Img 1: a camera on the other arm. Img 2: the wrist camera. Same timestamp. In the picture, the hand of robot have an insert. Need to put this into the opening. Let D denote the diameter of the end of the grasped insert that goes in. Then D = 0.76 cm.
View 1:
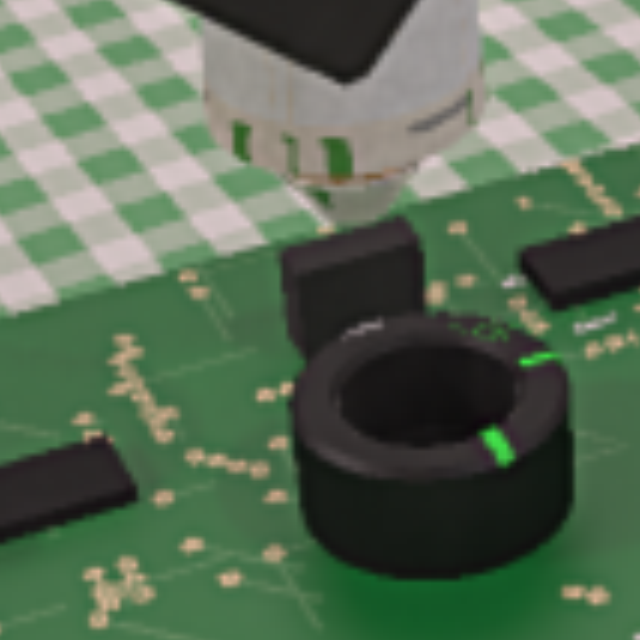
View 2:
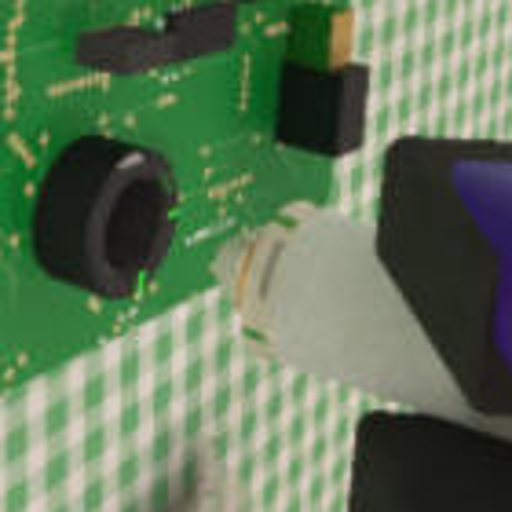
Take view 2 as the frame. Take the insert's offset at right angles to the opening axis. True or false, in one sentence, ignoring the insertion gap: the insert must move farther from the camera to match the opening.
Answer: True, it must move farther from the camera.
